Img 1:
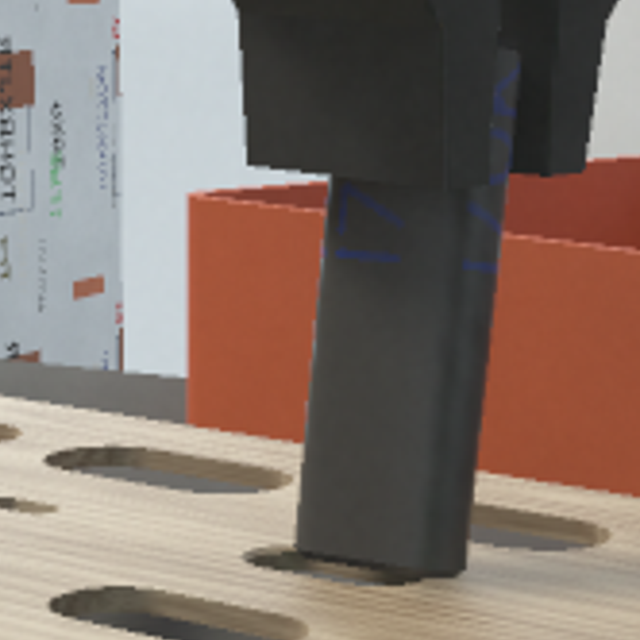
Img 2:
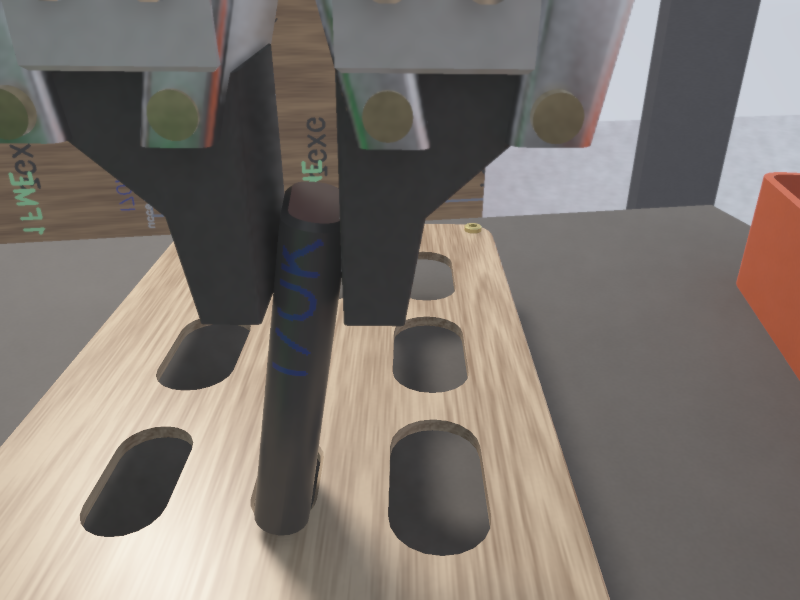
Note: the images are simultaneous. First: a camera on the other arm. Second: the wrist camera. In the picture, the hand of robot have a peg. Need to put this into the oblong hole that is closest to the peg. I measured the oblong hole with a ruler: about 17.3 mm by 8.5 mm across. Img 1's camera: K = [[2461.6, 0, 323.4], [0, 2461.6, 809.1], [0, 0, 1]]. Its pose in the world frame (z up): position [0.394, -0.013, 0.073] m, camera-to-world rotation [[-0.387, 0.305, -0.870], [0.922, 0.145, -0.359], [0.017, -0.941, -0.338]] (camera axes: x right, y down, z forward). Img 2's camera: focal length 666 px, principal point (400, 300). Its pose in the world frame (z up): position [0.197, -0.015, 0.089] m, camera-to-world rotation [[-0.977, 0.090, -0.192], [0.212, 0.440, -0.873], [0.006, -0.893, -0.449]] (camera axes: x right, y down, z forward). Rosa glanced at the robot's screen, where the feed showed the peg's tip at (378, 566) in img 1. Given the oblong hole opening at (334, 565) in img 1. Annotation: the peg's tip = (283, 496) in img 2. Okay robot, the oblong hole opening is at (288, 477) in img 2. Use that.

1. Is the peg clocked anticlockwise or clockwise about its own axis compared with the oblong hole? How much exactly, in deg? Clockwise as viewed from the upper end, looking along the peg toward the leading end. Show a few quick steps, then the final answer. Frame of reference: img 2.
Across its leading end, its midline runs from (262, 495) to (304, 497)
Matched to the oblong hole, that would run from (262, 493) to (304, 499)
So it's rolled about 6° anticlockwise
=> 6 deg anticlockwise
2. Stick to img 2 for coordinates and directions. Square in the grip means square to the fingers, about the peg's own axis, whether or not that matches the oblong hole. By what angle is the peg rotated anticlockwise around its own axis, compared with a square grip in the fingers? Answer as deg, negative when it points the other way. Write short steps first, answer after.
Across its leading end, its midline runs from (262, 495) to (304, 497)
Square in the fingers, that would run from (262, 493) to (304, 499)
So it's rolled about 6° anticlockwise
=> 6
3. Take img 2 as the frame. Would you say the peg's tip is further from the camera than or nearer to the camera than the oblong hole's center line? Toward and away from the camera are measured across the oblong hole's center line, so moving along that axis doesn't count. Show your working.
Img 2: leading end at (283, 496), oblong hole at (288, 477)
Img 1: leading end at (378, 566), oblong hole at (334, 565)
Let g be the gap along the axis, d the offset away from img 2's camera, and s the offset to the right in img 2
s ≈ -1.0 mm
In img 2 it looks -2.5 mm out along the axis: 0.75 g + 0.66 d = -2.5
In img 1 it looks 3.9 mm across the axis (right is positive): -0.93 d + 0.38 s = 3.9
Solving: g = 0.7 mm, d = -4.6 mm
=> Nearer
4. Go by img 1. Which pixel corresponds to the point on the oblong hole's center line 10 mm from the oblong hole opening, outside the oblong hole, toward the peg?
(336, 454)
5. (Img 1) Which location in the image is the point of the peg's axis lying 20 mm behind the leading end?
(401, 336)
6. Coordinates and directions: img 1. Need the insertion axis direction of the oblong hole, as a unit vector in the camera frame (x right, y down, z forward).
[-0.02, 0.94, 0.34]
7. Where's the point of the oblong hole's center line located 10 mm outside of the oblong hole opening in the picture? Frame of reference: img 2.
(284, 423)
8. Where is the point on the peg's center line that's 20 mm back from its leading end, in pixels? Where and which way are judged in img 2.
(296, 380)
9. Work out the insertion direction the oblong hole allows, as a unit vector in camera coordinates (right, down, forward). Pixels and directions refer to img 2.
[-0.01, 0.89, 0.45]
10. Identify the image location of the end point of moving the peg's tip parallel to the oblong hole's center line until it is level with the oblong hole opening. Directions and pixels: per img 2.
(283, 499)
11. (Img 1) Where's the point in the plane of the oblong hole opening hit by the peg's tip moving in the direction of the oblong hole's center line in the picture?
(378, 573)
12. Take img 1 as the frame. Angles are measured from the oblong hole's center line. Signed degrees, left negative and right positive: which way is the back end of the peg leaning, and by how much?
+4°
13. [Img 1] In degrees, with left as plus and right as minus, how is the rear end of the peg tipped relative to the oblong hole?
-4°
